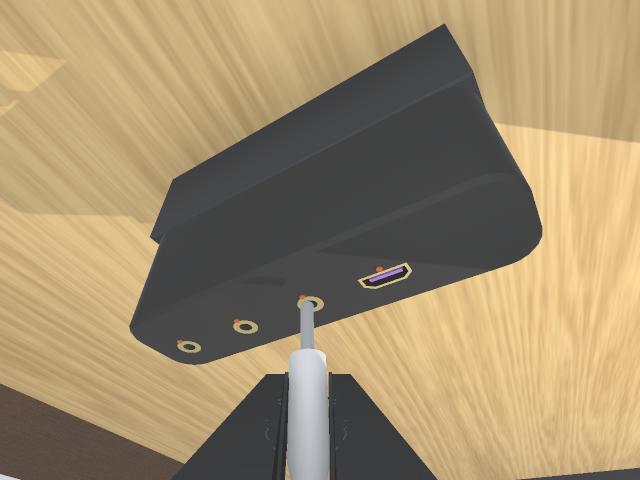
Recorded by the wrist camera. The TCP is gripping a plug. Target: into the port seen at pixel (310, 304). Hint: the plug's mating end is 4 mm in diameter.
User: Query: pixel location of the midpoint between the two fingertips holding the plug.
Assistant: (308, 385)
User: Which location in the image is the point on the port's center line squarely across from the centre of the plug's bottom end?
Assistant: (310, 322)
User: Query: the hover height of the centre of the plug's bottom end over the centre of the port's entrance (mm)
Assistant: 7.3 mm
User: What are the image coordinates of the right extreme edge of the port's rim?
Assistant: (317, 304)
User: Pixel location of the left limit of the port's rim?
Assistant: (303, 304)
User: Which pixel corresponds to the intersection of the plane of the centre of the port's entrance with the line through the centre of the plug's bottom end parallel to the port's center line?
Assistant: (307, 284)
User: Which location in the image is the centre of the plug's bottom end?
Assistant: (306, 303)
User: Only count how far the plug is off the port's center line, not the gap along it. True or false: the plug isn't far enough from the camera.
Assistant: True
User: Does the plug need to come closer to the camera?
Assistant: No.
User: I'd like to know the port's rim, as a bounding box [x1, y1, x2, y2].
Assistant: [303, 300, 317, 308]
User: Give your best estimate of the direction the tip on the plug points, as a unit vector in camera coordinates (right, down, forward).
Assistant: [-0.03, -0.74, 0.67]
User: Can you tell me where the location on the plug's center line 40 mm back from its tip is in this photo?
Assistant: (308, 441)
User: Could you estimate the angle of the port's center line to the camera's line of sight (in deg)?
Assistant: 55.5 degrees
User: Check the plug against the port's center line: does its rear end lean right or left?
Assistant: Right
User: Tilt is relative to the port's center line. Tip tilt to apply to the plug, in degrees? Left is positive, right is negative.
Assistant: -1.8°
